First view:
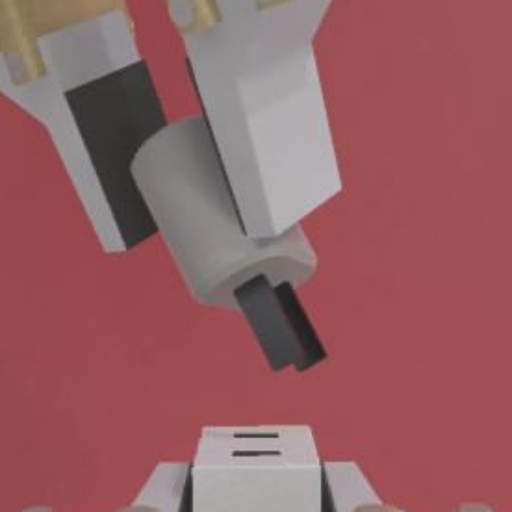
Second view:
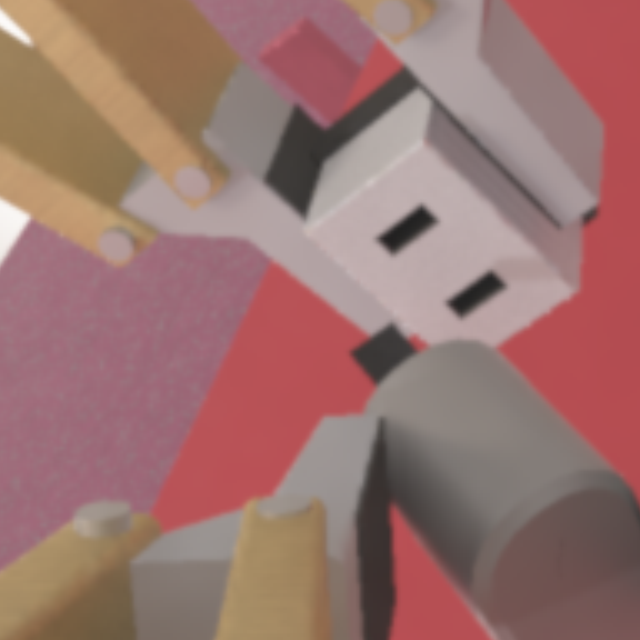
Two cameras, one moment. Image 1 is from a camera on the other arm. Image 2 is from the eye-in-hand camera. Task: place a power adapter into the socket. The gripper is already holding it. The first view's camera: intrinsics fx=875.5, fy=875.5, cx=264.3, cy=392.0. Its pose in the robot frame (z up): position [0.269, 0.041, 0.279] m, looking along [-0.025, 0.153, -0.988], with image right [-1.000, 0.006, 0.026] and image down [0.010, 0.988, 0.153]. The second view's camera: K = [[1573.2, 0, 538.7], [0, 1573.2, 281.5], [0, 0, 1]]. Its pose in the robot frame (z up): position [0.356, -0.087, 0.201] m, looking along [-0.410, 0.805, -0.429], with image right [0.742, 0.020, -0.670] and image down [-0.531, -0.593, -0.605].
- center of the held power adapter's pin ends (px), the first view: (302, 364)
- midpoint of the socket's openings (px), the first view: (256, 444)
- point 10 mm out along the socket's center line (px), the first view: (256, 389)
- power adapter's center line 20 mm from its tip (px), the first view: (253, 268)
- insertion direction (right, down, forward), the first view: [0.01, 0.98, 0.19]
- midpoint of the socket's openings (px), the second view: (442, 263)
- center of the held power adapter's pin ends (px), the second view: (392, 373)
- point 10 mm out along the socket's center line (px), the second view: (434, 309)
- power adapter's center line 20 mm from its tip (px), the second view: (470, 463)
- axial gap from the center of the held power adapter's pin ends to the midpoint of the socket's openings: 14.0 mm
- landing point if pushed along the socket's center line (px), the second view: (405, 306)
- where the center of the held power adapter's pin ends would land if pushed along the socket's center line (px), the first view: (302, 441)
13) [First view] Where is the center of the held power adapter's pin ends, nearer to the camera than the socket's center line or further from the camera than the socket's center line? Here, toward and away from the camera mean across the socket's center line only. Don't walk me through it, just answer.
further
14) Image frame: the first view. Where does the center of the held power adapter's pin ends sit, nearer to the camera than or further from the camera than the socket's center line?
further
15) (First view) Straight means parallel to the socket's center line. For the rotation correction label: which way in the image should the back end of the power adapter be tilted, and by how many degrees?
Right, 26°
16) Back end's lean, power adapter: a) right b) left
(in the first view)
b
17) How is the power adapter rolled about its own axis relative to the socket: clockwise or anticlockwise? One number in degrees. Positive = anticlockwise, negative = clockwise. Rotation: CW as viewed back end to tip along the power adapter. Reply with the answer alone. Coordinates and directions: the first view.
-19
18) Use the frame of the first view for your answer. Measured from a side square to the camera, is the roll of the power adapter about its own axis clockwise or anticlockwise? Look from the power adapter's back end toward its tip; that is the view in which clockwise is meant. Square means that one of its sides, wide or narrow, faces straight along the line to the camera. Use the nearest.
clockwise
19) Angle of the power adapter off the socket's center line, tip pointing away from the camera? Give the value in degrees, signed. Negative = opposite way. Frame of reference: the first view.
-21
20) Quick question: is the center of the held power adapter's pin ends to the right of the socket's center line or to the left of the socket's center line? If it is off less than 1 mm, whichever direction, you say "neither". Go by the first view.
right
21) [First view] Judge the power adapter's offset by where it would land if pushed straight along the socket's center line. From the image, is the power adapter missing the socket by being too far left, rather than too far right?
No
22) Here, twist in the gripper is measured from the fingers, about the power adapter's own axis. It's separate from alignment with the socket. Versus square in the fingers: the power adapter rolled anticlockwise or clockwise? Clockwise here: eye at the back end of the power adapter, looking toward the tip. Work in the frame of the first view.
anticlockwise
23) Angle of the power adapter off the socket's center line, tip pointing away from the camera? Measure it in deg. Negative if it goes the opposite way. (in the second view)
+10
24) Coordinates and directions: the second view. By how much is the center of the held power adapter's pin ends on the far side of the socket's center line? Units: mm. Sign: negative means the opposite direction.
+7.8
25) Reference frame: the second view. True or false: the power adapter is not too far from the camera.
False
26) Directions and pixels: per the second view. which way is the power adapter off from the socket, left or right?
left
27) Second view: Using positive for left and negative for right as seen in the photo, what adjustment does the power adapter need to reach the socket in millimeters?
-3.6 mm
